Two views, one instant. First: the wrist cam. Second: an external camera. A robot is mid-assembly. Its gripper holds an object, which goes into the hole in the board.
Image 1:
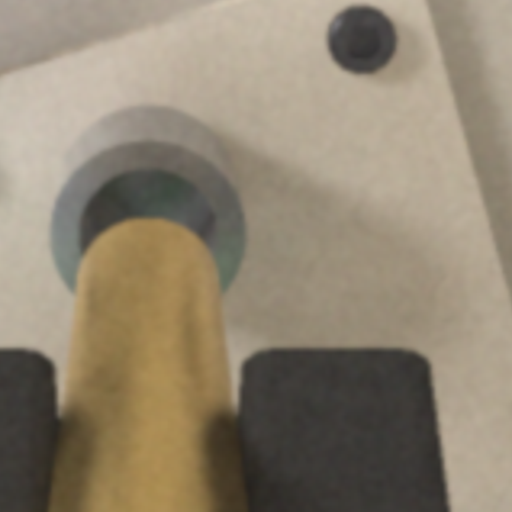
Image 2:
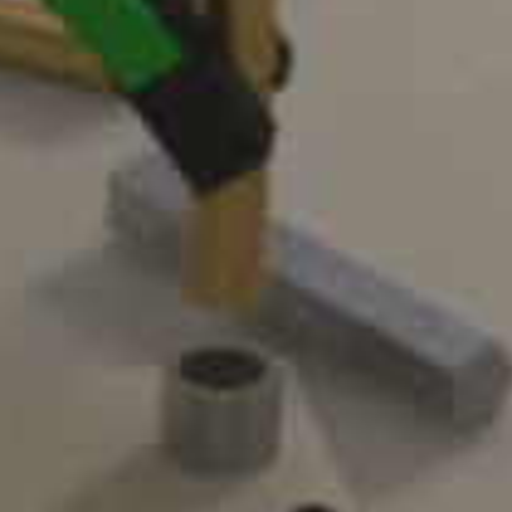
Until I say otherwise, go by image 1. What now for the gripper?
It's lined up and straight, so guide it straight in.
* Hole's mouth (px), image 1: (148, 235)
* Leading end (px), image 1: (148, 285)
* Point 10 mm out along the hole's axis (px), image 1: (148, 285)
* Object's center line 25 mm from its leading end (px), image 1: (148, 467)
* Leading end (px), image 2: (224, 290)
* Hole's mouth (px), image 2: (222, 368)
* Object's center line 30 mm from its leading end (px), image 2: (233, 50)
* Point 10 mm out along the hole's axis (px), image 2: (224, 291)
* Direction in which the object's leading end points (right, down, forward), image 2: [-0.01, 0.88, 0.48]
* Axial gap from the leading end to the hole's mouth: 10.0 mm
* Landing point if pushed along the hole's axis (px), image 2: (222, 368)
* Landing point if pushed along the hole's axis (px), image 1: (148, 235)
